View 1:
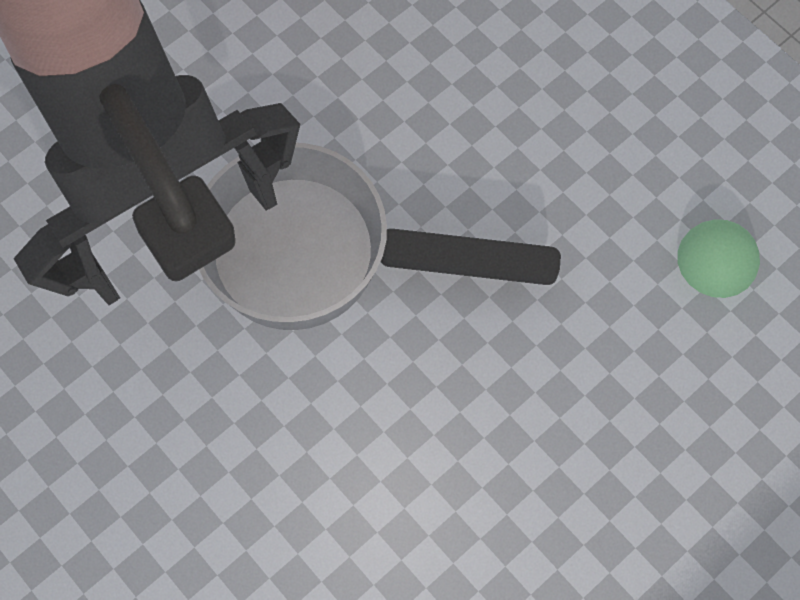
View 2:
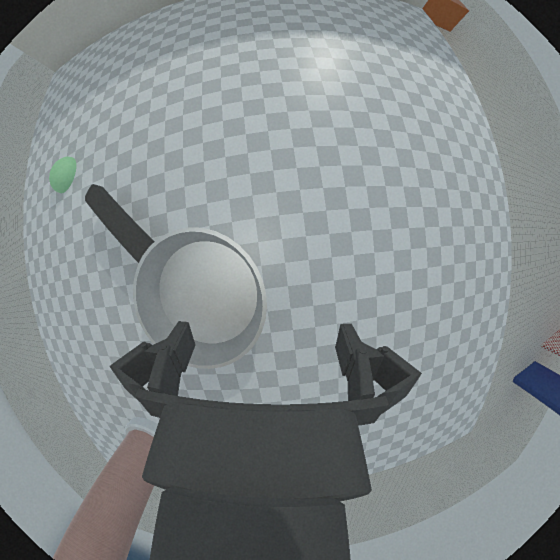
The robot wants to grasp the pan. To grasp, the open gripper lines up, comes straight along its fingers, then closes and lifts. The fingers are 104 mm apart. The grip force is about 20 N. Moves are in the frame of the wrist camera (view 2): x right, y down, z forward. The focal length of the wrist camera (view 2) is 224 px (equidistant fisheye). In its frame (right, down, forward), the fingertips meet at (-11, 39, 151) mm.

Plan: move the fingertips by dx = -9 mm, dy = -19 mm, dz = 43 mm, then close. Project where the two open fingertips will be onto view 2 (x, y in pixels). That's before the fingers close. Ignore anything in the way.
(199, 302) and (315, 303)

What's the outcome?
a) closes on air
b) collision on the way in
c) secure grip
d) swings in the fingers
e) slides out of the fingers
d
